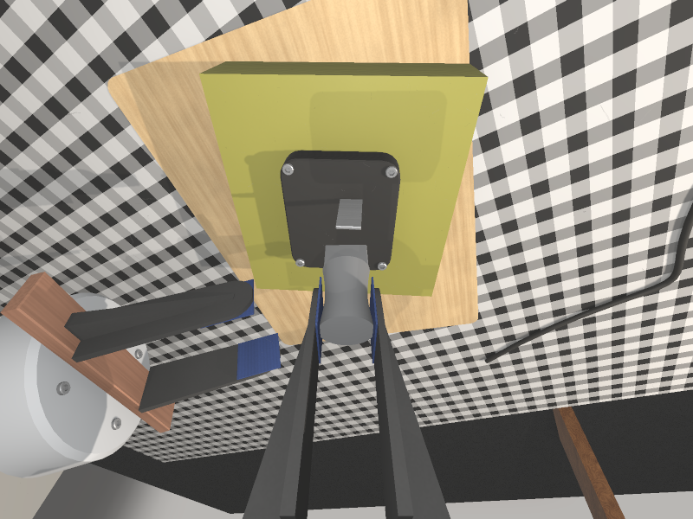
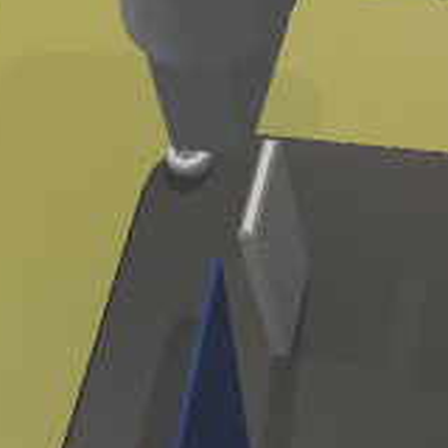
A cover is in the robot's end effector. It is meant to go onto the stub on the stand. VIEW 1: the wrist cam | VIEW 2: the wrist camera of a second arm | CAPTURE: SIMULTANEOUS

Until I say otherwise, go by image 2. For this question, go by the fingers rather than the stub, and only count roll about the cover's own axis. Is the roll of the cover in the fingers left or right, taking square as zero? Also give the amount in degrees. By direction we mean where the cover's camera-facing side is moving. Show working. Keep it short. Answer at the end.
Across its leading end, its midline runs from [194, 78] to [270, 85]
Square in the fingers, that would run from [194, 78] to [270, 85]
So it's rolled about 0°
Final answer: 0°
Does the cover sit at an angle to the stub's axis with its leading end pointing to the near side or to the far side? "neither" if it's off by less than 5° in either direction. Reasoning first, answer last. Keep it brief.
If it were straight, the cover would be seen about 39° from end-on
It's seen about 42° from end-on
Its tail end leans 42 - 39 = 3° to the far side, so its leading end points to the near side
Final answer: neither
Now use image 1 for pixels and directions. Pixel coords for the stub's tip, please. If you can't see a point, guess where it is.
[348, 228]
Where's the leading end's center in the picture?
[346, 251]
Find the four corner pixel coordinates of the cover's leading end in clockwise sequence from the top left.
[325, 244], [366, 244], [366, 257], [326, 257]
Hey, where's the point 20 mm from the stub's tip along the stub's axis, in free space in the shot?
[345, 253]
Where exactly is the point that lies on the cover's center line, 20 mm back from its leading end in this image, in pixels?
[346, 281]
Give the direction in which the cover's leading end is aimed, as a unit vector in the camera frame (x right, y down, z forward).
[0.00, -0.65, 0.76]
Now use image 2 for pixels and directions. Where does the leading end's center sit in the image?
[232, 81]
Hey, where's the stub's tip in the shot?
[258, 184]
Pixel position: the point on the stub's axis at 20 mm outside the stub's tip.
[229, 73]
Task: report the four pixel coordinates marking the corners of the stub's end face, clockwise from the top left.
[265, 140], [274, 141], [251, 230], [242, 229]
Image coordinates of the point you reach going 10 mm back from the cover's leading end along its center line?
[217, 13]
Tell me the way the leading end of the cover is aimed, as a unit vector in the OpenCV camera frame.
[0.01, 0.62, 0.79]
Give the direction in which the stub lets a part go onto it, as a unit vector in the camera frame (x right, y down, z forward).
[0.02, 0.56, 0.83]
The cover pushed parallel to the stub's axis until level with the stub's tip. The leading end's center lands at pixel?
[259, 184]
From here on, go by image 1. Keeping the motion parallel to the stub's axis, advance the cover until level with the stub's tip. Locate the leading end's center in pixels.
[348, 228]
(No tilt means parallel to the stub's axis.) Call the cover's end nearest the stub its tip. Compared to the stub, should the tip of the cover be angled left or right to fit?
Right.
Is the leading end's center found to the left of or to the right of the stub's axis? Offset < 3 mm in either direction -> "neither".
neither
